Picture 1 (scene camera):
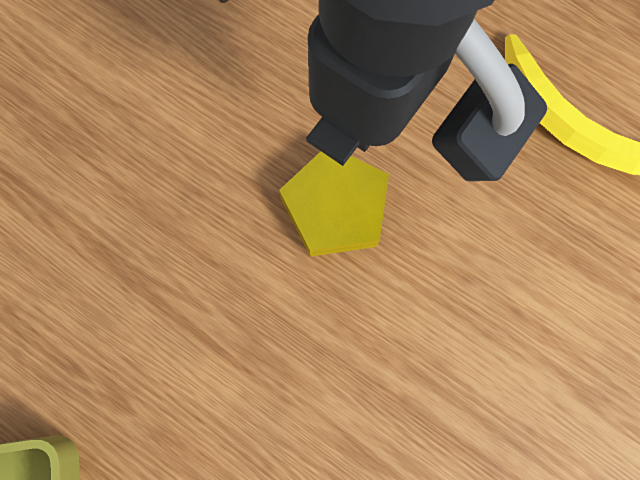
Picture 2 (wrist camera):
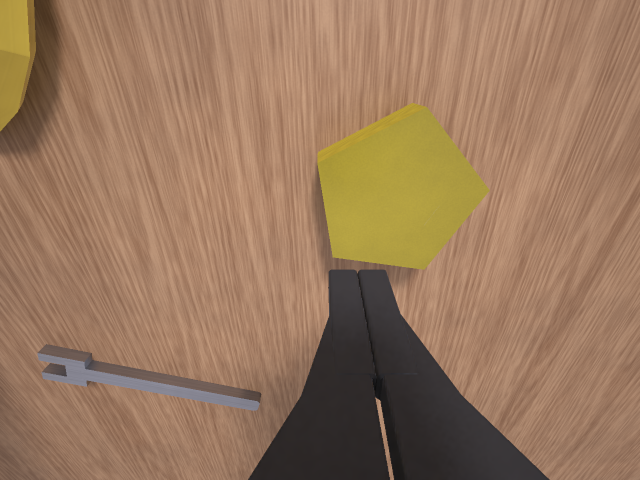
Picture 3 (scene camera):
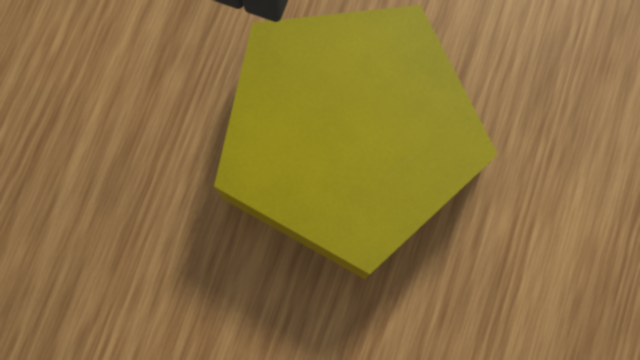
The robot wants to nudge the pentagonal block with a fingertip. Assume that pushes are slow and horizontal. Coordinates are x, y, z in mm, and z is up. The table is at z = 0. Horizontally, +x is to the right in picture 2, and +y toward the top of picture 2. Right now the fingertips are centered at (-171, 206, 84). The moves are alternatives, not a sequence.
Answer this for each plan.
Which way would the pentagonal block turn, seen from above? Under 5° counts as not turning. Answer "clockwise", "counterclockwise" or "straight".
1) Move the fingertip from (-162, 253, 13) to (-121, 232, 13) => clockwise
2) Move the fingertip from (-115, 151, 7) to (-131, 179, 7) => straight
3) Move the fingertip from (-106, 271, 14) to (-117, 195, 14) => clockwise
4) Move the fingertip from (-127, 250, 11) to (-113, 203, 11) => clockwise
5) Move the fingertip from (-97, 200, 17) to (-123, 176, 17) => clockwise
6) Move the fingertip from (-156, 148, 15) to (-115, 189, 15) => counterclockwise
